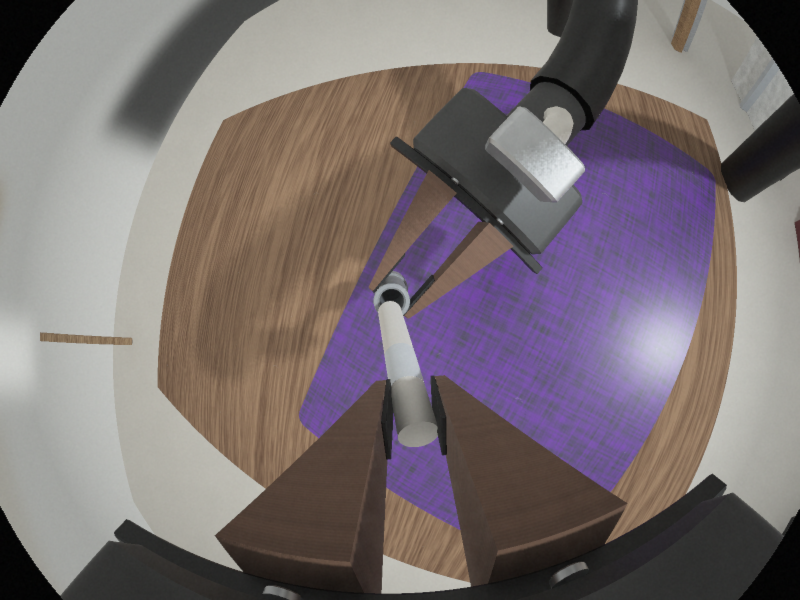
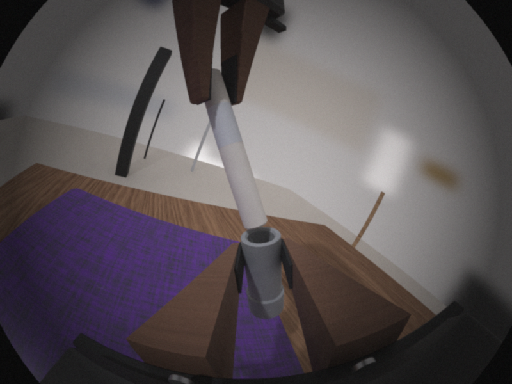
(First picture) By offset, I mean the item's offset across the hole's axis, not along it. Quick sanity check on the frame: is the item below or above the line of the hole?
Below
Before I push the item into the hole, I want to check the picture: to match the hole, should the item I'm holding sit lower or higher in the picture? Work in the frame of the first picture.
higher
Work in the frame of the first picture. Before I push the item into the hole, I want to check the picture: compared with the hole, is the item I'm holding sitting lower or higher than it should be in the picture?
lower
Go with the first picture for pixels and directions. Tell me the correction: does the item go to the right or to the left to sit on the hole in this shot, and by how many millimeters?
To the right, 1.3 millimeters
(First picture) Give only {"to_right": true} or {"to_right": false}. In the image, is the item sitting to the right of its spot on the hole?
{"to_right": false}
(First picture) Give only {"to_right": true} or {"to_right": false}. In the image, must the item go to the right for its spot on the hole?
{"to_right": true}
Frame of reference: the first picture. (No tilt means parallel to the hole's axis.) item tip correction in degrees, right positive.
5.8
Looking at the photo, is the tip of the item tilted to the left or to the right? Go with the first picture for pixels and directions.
To the left.
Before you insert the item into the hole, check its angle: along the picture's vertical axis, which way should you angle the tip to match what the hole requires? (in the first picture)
Down
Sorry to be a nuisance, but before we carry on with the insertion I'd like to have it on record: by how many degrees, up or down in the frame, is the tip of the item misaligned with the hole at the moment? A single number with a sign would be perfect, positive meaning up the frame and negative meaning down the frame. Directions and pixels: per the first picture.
+12.6°
